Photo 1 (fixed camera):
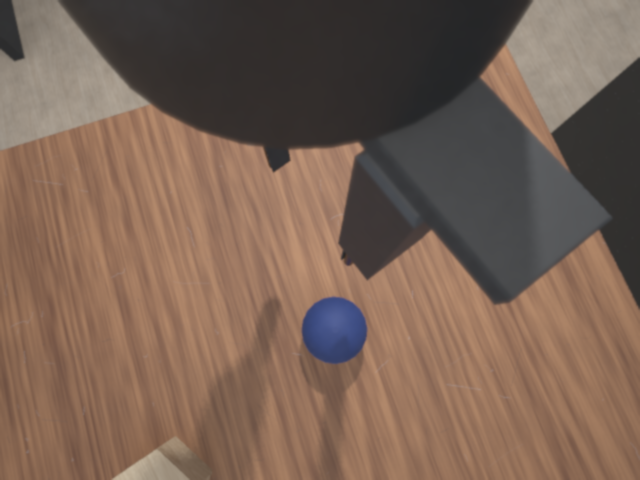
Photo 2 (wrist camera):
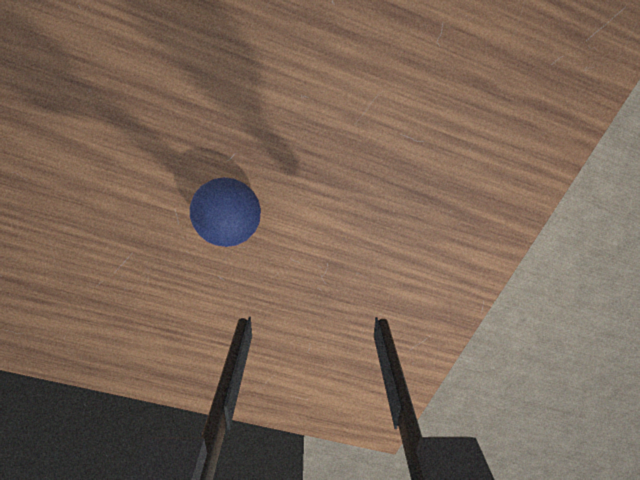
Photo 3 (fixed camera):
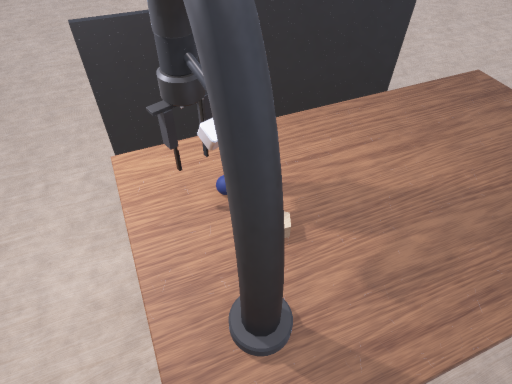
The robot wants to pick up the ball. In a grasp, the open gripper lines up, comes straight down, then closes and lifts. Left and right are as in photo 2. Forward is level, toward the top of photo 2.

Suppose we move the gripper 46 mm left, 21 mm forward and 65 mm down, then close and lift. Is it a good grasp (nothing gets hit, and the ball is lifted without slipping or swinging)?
Yes

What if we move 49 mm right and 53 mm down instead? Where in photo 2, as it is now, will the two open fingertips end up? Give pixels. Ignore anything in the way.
(358, 263) and (449, 263)

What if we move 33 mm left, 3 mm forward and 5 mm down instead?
(172, 313) and (293, 313)

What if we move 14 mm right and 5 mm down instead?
(287, 319) and (405, 319)

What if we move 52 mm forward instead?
(239, 205) and (383, 206)
